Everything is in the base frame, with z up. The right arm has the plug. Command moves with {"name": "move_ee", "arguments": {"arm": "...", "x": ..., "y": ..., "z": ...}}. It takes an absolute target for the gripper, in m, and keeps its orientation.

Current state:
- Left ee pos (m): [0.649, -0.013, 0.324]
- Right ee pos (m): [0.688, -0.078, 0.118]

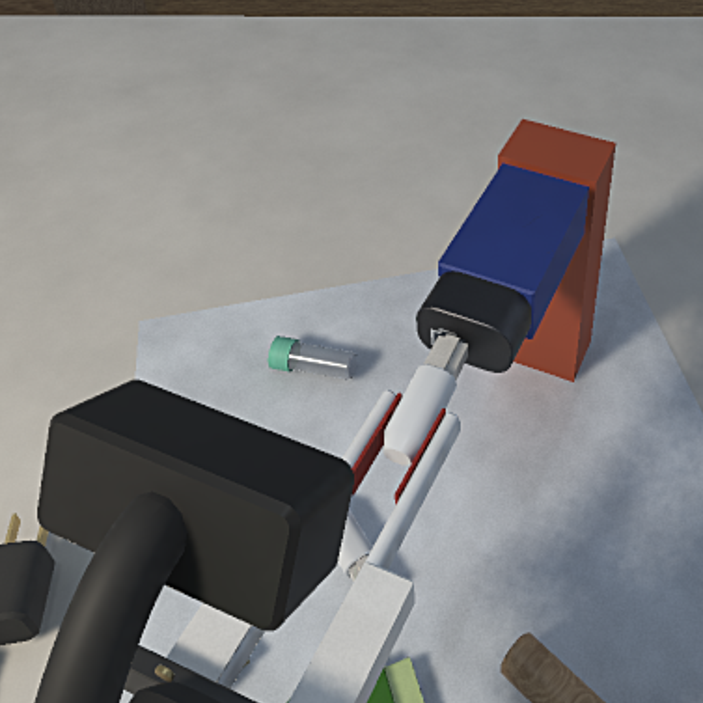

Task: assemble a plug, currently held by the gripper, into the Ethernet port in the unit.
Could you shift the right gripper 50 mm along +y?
{"name": "move_ee", "arguments": {"arm": "right", "x": 0.688, "y": -0.028, "z": 0.118}}
